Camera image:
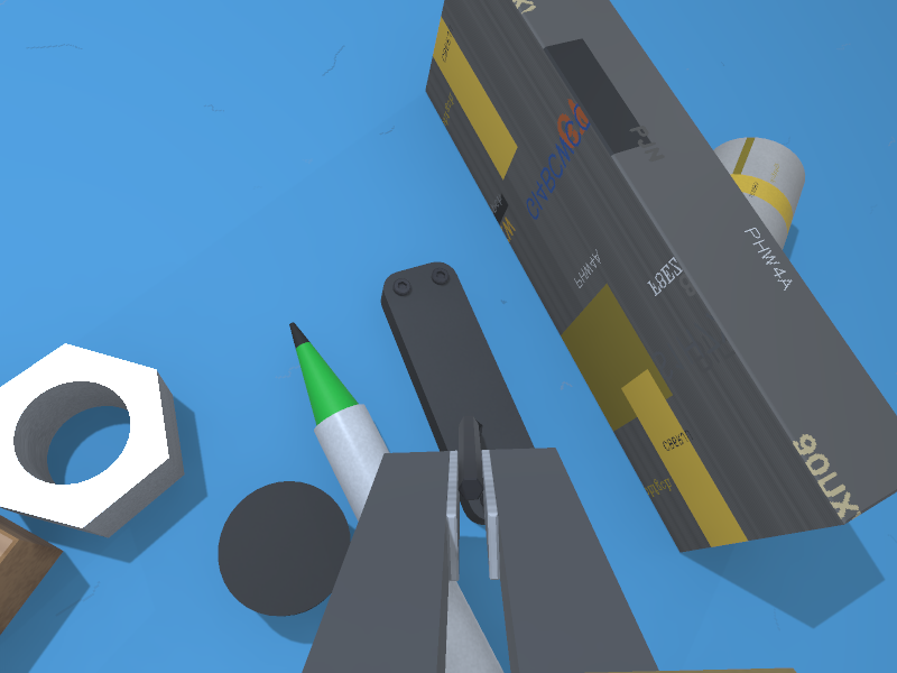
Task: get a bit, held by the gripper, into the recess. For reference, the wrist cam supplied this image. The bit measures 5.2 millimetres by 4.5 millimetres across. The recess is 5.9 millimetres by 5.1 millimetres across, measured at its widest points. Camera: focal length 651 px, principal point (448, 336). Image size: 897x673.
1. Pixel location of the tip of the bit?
(468, 424)
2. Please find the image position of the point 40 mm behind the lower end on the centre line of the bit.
(470, 477)
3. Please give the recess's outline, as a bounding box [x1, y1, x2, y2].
[463, 419, 482, 438]
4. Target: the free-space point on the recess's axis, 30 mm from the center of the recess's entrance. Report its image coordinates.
(501, 395)
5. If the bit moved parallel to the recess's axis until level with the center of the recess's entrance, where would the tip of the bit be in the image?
(463, 430)
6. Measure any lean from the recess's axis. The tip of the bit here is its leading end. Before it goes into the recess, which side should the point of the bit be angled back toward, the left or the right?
It should be angled back toward the left.
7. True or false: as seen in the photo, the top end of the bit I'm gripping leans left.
True
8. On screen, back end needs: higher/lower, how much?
Higher, 31.1°
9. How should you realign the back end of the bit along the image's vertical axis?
Tilt it up
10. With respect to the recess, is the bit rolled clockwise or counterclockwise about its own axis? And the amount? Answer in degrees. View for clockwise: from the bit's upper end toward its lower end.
clockwise, 17.6 deg
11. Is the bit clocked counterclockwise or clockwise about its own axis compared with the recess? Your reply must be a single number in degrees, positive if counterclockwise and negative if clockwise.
-17.6
